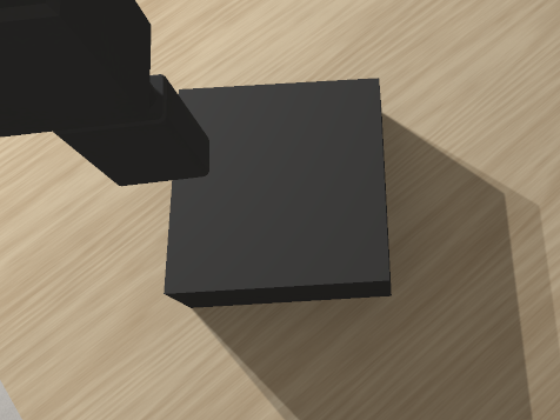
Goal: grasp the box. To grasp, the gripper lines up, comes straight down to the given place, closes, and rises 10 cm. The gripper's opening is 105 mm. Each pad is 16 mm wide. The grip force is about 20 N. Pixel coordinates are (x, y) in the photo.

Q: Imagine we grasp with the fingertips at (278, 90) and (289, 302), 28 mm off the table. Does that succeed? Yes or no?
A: Yes
